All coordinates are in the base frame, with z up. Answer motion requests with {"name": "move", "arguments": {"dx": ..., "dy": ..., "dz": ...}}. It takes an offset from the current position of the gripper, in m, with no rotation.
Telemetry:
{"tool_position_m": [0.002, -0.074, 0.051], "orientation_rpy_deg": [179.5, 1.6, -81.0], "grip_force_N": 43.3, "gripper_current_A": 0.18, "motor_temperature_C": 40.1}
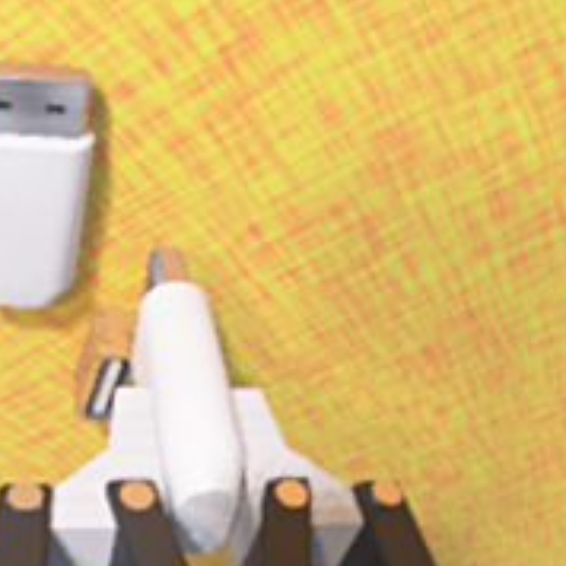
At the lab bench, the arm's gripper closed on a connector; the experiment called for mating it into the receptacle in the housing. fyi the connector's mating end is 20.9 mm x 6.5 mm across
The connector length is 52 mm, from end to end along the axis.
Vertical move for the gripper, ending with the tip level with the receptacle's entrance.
{"name": "move", "arguments": {"dx": 0.000, "dy": 0.000, "dz": -0.006}}
